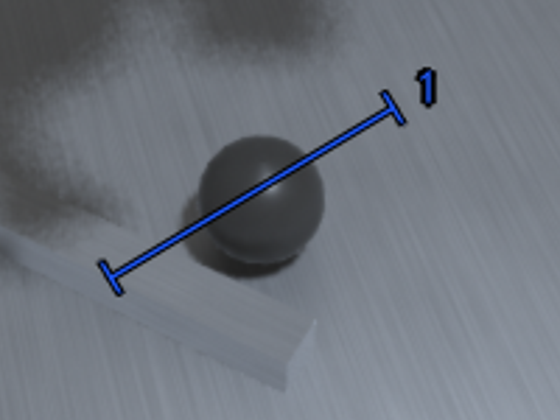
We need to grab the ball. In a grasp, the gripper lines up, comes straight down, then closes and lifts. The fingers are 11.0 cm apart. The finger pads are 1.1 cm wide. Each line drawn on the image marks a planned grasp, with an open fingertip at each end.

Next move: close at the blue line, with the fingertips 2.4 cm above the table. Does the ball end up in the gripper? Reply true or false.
true
